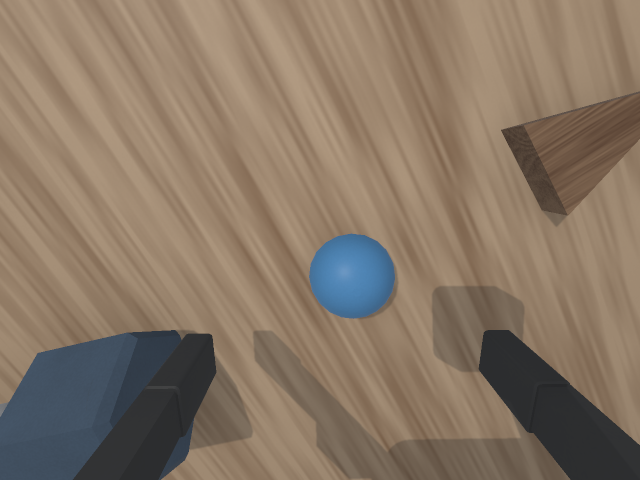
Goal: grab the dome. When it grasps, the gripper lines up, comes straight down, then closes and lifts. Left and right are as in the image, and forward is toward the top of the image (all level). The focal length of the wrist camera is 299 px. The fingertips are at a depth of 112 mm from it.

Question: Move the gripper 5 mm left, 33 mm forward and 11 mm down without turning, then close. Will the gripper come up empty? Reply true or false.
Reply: true
